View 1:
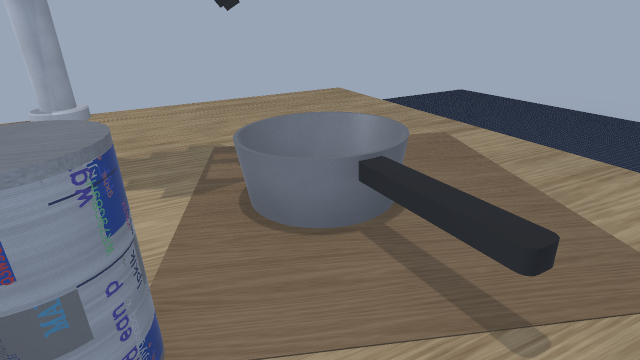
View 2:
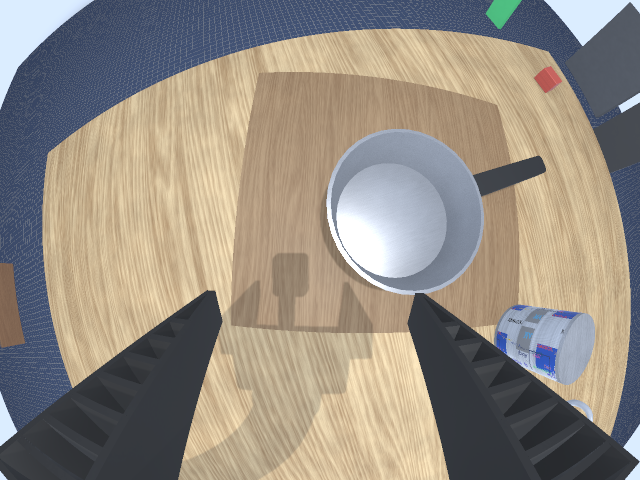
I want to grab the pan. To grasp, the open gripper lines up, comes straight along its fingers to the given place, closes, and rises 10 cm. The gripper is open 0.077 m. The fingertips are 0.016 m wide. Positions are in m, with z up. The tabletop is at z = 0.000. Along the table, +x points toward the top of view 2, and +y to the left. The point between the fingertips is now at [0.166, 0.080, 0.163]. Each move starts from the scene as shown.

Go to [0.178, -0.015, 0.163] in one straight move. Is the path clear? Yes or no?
Yes

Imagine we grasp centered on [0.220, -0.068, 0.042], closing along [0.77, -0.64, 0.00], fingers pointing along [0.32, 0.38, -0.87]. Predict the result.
A finger hits the pan on the way in.

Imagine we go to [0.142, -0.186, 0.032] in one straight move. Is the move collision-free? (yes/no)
no
